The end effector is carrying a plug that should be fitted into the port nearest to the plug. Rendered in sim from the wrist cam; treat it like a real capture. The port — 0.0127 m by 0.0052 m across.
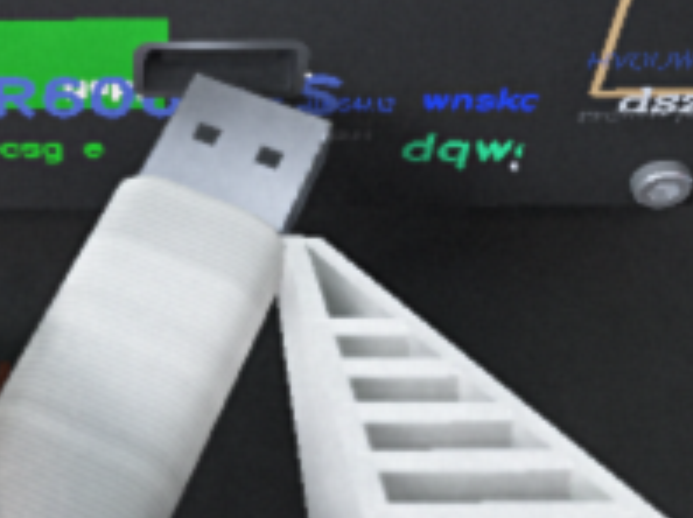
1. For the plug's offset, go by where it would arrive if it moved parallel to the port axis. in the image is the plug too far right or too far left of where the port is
too far right
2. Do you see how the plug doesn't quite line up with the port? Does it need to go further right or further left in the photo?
It needs to go further left.
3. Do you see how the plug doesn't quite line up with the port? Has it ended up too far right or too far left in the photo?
It's ended up too far right.
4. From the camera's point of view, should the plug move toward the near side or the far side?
Toward the near side.
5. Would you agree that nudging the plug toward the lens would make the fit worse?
No
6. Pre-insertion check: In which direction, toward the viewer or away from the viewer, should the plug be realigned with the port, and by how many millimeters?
Toward the viewer, 2 mm
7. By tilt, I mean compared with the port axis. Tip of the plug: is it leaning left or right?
Right.
